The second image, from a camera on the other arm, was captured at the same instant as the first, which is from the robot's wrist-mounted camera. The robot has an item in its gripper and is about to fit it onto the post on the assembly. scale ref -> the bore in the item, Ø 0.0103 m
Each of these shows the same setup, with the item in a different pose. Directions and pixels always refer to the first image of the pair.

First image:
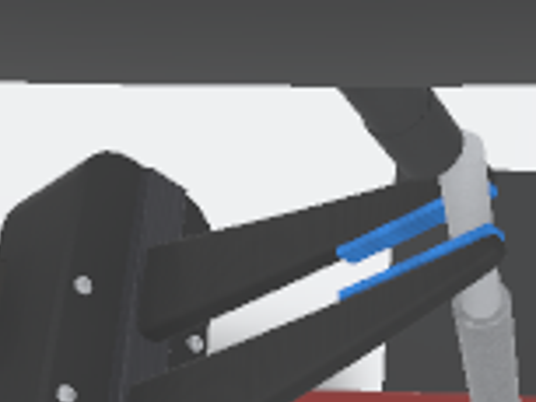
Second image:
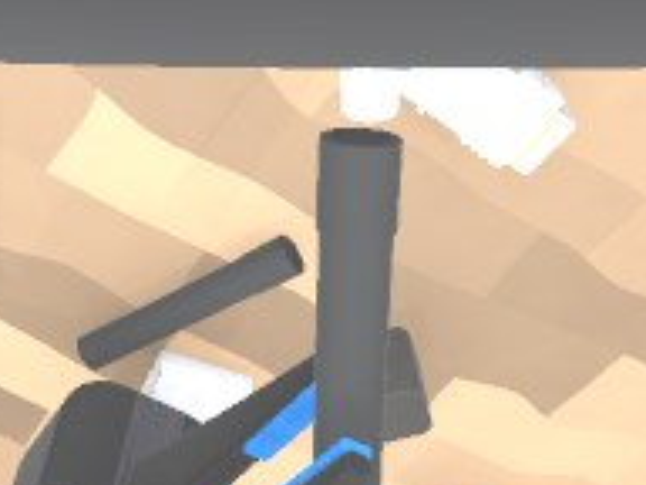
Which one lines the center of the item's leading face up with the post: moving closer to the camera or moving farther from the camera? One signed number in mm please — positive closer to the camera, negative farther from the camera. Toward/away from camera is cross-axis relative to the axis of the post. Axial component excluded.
-0.7

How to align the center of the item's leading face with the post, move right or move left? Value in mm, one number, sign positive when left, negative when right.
-5.5

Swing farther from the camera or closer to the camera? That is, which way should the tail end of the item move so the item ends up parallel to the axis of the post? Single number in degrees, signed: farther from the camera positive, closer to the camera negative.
+2

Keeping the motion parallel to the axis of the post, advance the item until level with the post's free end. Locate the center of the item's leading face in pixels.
(431, 156)

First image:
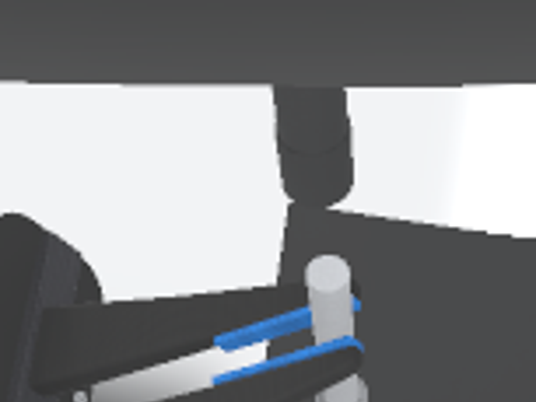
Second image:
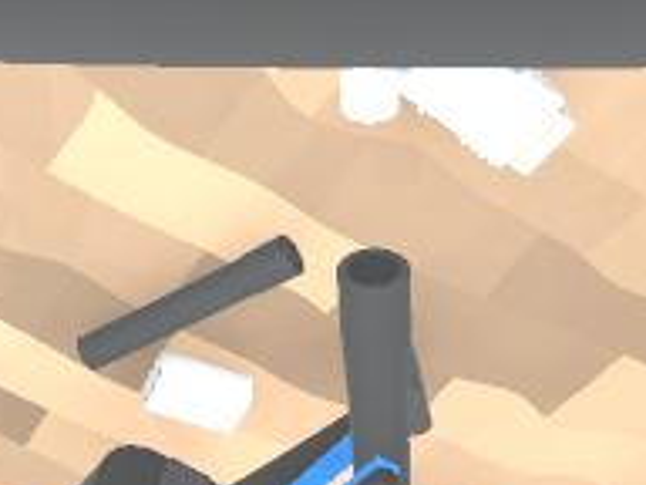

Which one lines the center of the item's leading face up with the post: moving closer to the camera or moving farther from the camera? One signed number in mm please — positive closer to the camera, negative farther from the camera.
0.0

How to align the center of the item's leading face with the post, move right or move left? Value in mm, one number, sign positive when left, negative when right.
0.0

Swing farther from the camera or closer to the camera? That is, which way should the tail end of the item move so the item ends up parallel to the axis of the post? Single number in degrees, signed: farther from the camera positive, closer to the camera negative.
0

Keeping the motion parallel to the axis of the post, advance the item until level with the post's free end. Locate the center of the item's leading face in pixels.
(327, 273)

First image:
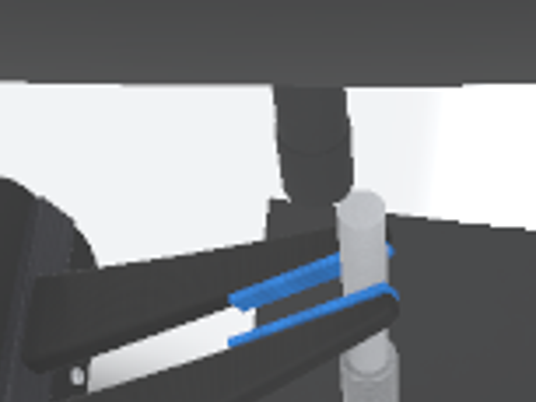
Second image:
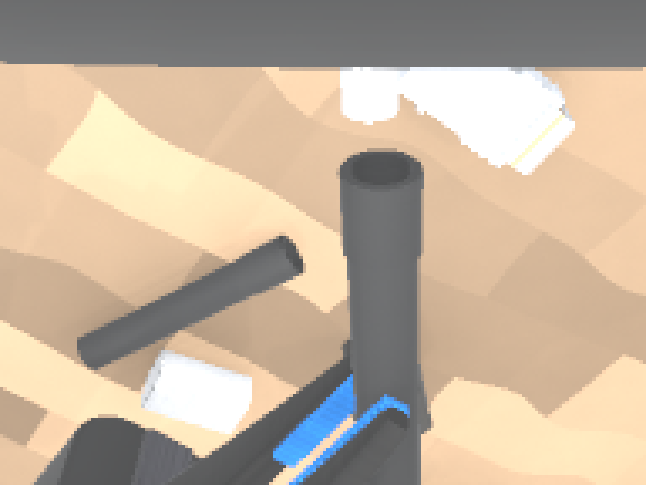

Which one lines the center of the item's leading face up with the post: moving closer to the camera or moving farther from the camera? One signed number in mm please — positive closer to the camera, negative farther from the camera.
+2.5

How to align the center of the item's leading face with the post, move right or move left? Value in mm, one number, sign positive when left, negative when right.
-8.1

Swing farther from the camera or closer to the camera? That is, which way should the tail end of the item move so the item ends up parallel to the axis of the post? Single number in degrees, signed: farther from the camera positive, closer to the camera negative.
0

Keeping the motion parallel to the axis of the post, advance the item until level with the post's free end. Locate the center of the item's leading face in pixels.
(320, 201)

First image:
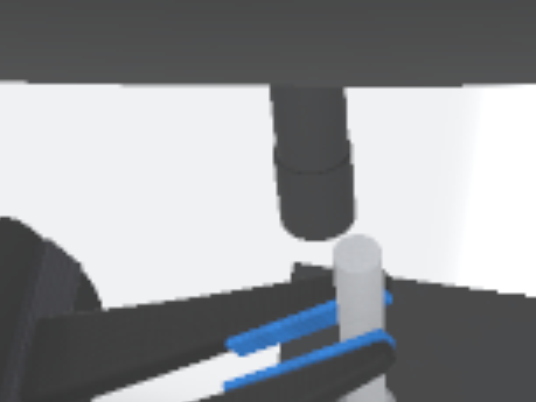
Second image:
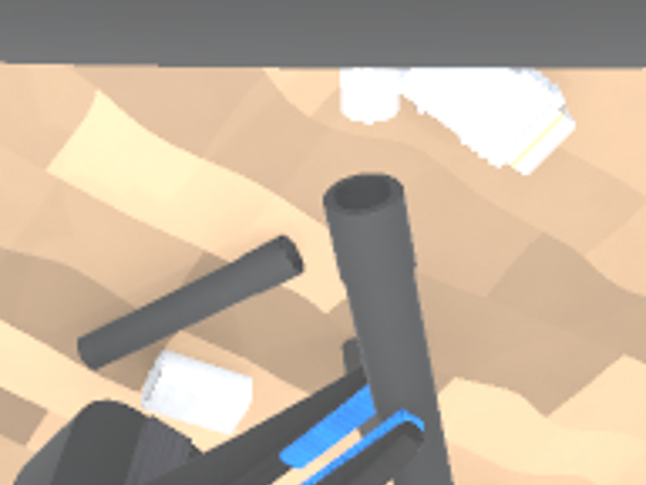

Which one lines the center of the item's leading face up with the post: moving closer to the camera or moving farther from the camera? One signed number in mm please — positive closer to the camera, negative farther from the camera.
-0.4

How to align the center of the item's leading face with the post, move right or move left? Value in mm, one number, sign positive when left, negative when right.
-7.0

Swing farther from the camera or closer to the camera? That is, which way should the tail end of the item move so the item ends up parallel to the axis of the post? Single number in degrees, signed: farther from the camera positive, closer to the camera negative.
-8

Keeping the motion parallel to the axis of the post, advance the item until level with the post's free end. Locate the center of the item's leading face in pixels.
(322, 257)
